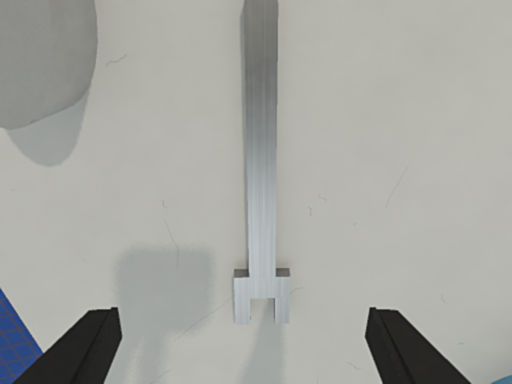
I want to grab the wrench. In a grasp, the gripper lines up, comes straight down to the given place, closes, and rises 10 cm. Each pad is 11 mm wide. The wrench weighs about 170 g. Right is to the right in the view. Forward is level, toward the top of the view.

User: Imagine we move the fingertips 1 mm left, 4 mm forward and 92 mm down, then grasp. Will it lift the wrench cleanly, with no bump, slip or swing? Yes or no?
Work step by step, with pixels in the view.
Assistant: Open fingertips: [175, 180] and [310, 182]
Their height above the table: 5 mm
Way in: clear.
The fingers overlap it by 3 mm from their tips.
Width at the pads: 14 mm
Once gripped, the pads press on it head-on.
Weight: about 170 g
Center of mass: [261, 199], 10 mm horizontally from the middle of where it's gripped
The pads can hold that.
Answer: Yes

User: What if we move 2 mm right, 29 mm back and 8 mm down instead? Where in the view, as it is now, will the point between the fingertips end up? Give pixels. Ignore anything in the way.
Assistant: [252, 374]

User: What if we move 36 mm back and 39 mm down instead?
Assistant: [246, 322]

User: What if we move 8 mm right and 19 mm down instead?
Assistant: [270, 279]

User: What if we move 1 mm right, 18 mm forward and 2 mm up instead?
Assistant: [248, 269]

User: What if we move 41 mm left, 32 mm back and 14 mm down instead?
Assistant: [123, 368]

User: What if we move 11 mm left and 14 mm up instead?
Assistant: [196, 363]
